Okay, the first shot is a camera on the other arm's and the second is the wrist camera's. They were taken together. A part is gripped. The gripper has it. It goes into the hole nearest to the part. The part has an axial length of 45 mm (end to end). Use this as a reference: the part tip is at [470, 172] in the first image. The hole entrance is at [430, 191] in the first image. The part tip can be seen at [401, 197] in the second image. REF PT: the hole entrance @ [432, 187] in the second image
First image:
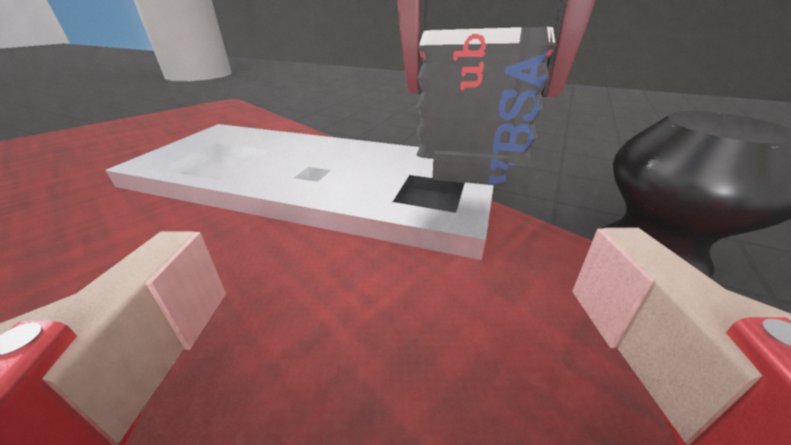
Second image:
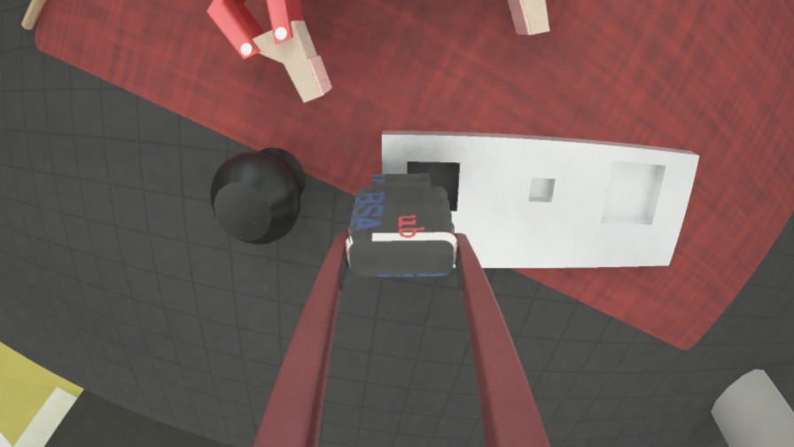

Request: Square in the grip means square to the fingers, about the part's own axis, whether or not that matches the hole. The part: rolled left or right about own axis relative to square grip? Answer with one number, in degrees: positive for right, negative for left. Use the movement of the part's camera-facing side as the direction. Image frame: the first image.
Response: 1
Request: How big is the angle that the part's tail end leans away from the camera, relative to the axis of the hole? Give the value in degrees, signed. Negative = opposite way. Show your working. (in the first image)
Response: Tip at [470, 172]
30 mm back along its center line: [479, 84]
If it were straight, that would be at [482, 85]
The difference has a component of 2.5 px away from the camera
At about 0.67 px/mm, that's 2.5 / 0.67 = 3.7 mm
Its tail end leans asin(3.7 / 30) = 7° that way, so its tip points towards the camera
Answer: 7
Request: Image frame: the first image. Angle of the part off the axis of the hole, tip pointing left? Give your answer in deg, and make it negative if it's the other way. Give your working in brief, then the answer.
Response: Tip at [470, 172]
30 mm back along its center line: [479, 84]
If it were straight, that would be at [482, 85]
The difference has a component of 2.4 px left
At about 3.2 px/mm, that's 2.4 / 3.2 = 0.7 mm
Its tail end leans asin(0.7 / 30) = 1° that way, so its tip points right
Answer: -1
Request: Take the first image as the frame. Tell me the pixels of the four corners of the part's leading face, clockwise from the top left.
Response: [444, 161], [502, 165], [502, 186], [433, 179]
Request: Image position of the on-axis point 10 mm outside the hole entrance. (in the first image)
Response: [431, 168]
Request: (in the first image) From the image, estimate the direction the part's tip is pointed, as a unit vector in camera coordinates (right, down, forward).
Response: [0.01, 0.88, 0.47]
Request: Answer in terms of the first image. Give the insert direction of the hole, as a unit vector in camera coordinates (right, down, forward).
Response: [0.01, 0.82, 0.58]
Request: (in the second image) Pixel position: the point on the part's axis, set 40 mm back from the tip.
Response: [401, 251]
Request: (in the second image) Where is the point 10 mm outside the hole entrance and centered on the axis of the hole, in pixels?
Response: [433, 194]
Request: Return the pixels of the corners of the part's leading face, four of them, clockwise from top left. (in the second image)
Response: [374, 174], [427, 173], [426, 218], [377, 219]
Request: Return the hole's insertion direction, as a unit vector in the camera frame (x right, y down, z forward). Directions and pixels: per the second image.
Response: [0.04, -0.43, 0.90]
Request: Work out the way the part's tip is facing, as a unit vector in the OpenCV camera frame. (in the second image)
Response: [0.00, -0.53, 0.85]
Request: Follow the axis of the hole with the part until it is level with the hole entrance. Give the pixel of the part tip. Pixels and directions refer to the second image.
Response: [402, 189]
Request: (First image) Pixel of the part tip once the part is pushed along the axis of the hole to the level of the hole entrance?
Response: [466, 195]
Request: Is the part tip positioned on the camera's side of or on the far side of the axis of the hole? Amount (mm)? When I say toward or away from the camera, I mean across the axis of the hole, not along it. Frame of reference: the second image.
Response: far side, 1.2 mm
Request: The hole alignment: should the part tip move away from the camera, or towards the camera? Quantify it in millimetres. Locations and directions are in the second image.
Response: towards, 1.2 mm
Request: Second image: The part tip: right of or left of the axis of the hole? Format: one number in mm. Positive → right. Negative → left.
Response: -14.2
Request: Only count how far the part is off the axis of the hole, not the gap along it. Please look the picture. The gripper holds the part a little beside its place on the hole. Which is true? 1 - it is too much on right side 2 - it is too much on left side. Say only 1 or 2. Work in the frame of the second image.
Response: 2
